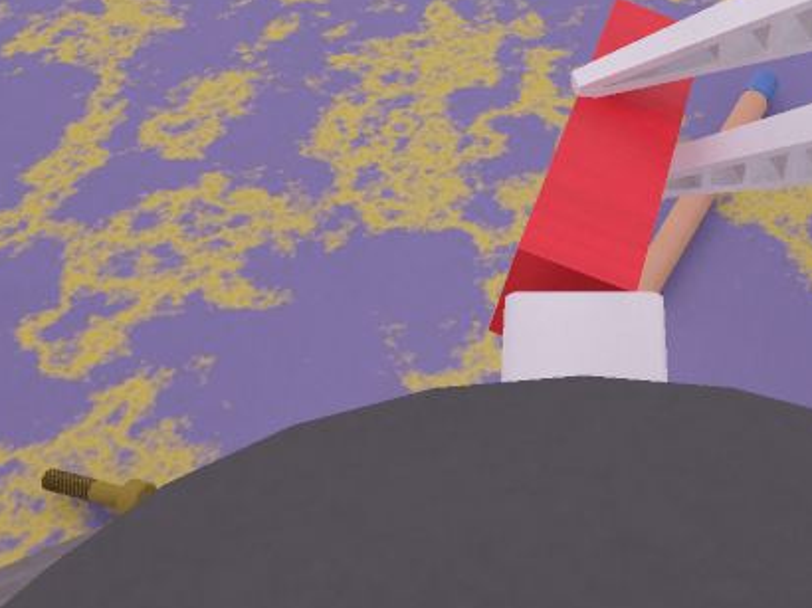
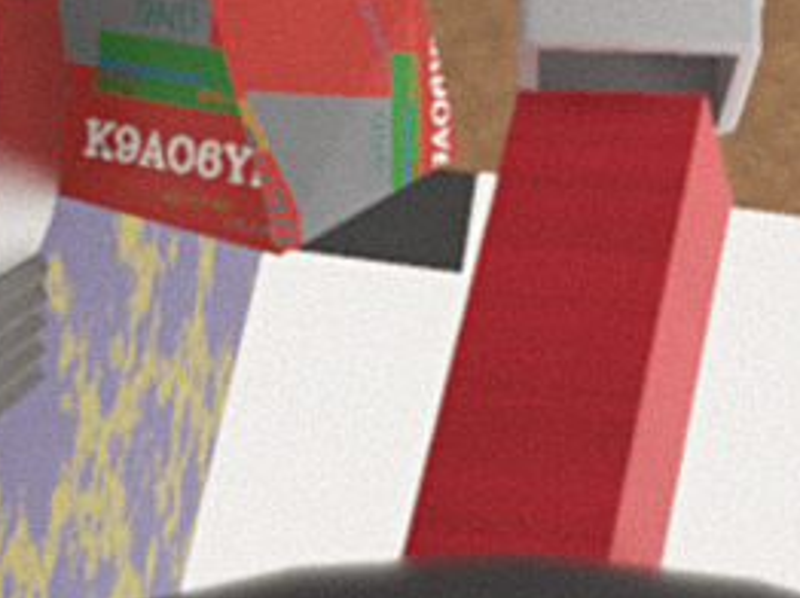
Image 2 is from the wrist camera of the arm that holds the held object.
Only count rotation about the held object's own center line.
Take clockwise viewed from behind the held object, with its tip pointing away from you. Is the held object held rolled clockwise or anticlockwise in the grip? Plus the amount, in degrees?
15 deg anticlockwise
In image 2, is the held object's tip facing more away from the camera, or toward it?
away
